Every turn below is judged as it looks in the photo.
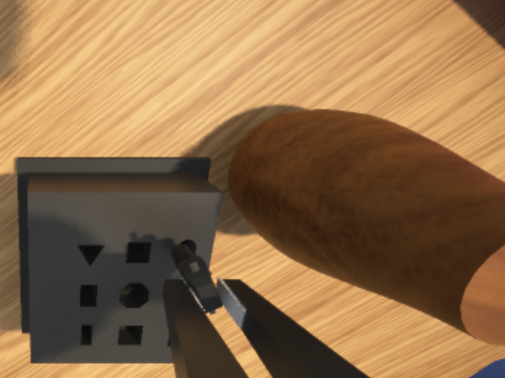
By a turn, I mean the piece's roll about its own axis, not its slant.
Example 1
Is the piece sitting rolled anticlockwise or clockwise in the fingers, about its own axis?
anticlockwise
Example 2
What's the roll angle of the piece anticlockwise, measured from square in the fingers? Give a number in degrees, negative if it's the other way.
28
